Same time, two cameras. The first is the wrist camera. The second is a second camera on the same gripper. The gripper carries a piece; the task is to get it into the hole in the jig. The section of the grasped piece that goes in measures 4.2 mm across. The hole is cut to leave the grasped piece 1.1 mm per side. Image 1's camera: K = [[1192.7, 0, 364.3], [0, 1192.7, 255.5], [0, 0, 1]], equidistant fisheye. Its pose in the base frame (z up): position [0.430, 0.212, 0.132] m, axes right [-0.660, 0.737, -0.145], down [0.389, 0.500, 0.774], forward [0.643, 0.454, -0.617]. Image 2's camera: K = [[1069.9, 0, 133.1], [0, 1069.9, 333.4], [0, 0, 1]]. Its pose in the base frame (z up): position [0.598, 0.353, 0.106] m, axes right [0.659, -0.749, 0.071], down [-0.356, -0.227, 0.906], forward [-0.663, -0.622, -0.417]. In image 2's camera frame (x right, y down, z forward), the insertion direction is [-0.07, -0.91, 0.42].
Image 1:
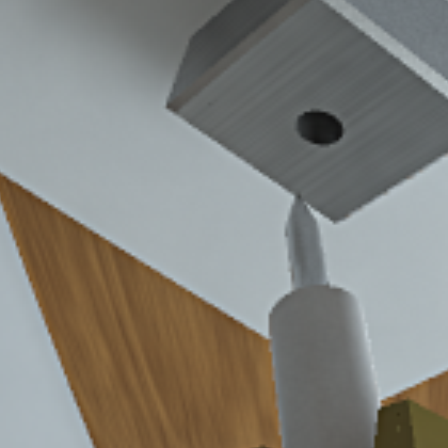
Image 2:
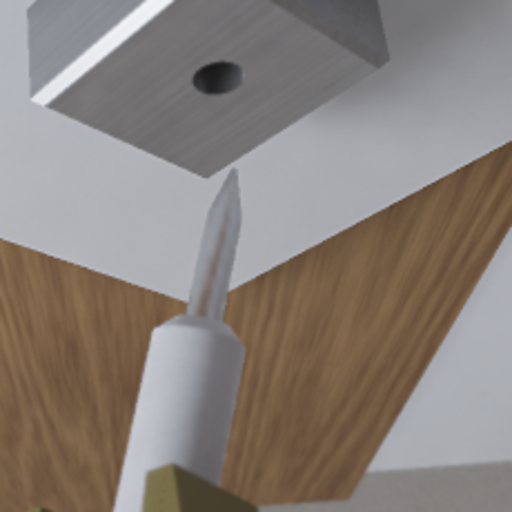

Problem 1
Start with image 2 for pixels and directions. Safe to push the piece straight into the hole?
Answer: No. Tilt the piece's rear end 17° right and 7° toward the camera, pivoting on its tip. Move the piece 0.8 mm toward the camera. Then slide it straight in.
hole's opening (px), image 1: x=319, y=128
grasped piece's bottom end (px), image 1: x=297, y=195
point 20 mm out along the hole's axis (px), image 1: x=291, y=244
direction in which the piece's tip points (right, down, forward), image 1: [-0.14, -0.67, 0.73]
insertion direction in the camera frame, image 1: [0.15, -0.77, 0.62]
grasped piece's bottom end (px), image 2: x=234, y=168
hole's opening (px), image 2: x=218, y=78
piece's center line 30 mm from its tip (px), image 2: x=184, y=411
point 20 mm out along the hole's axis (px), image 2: x=236, y=218
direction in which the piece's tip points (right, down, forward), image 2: [0.21, -0.94, 0.26]
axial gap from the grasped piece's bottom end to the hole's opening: 12.8 mm
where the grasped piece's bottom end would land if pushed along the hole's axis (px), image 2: x=222, y=82
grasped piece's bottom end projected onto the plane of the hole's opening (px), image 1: x=314, y=123

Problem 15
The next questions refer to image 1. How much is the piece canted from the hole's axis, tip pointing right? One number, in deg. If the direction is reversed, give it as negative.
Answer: -14

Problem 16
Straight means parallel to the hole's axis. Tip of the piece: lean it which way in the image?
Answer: Right
